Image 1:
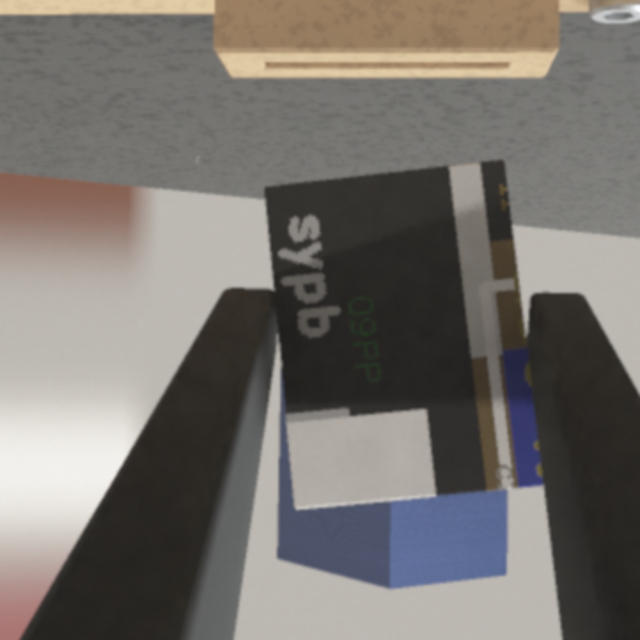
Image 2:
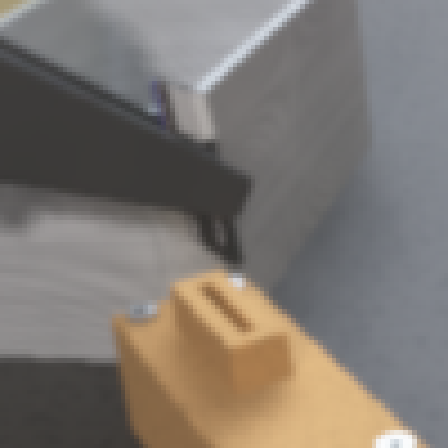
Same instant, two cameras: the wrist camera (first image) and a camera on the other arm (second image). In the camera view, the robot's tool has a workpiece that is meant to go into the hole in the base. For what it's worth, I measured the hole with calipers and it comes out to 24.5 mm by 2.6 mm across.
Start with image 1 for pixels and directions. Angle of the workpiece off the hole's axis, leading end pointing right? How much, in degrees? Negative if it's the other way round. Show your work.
Leading end at [383, 174]
30 mm back along its center line: [416, 476]
If it were straight, that would be at [378, 476]
The difference has a component of 37.2 px right
At about 10.25 px/mm, that's 37.2 / 10.25 = 3.6 mm
Its rear end leans asin(3.6 / 30) = 7° that way, so its leading end points left
Answer: -7

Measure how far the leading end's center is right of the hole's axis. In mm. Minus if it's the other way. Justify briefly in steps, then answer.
Leading end at [383, 174], hole at [384, 65]
Gap along the axis ≈ 11.1 mm
Pushed straight in, it lands at [384, 65]
Its miss has a component of 0.0 px left
Scale that way ≈ 9.95 px/mm
Offset = 0.0 / 9.95 = 0.0 mm
Answer: 0.0

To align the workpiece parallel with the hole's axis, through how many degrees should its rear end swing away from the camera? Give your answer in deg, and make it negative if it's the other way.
3

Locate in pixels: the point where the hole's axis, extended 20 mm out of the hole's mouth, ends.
[382, 263]

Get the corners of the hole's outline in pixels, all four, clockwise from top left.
[262, 62], [508, 62], [506, 68], [265, 68]

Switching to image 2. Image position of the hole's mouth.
[225, 306]

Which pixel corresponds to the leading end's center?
[217, 252]

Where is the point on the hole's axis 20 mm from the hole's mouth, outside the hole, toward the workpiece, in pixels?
[210, 207]

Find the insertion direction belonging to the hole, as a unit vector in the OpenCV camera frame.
[0.13, 0.86, 0.49]

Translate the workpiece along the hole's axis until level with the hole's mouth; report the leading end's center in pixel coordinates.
[225, 306]
